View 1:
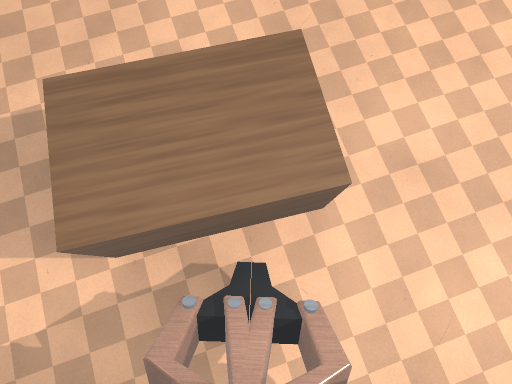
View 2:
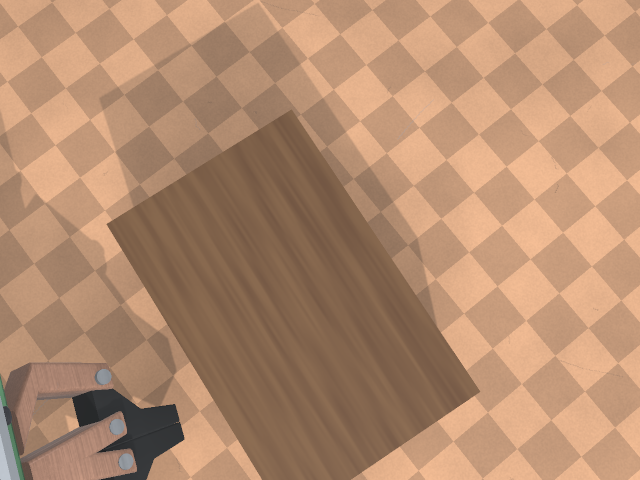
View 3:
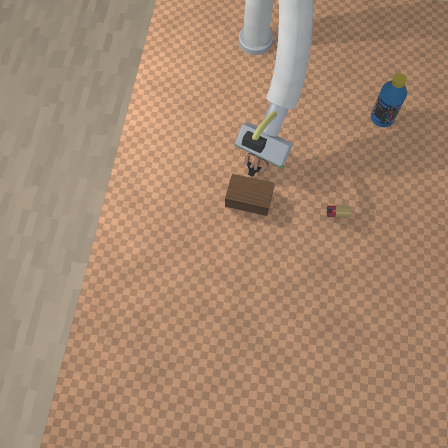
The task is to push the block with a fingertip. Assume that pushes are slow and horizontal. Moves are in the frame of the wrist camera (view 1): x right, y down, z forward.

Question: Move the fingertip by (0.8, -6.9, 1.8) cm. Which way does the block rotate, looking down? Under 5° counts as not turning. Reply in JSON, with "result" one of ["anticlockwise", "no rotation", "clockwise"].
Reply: {"result": "anticlockwise"}

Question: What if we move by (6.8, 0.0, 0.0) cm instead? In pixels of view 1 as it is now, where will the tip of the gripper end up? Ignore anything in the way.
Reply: (417, 274)
